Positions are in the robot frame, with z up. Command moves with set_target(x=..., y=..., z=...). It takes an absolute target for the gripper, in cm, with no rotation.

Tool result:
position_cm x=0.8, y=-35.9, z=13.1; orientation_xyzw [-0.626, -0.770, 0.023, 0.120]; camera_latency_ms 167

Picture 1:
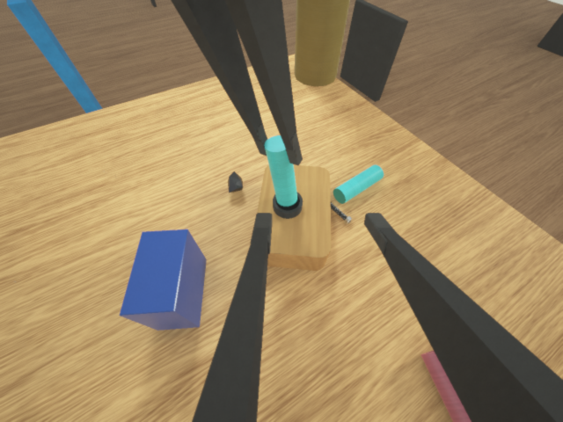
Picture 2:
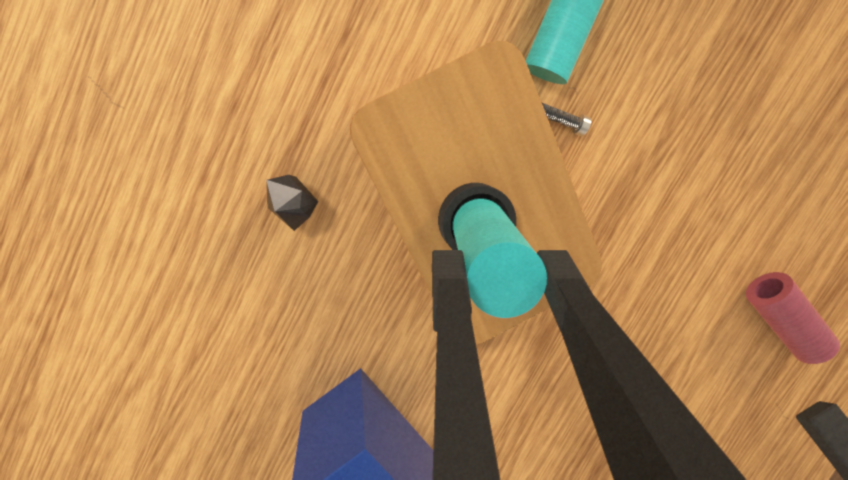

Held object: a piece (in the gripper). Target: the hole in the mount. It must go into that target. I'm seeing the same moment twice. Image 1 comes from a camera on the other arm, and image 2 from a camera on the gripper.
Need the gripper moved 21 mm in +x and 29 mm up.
set_target(x=2.9, y=-35.9, z=16.0)
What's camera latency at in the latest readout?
167 ms
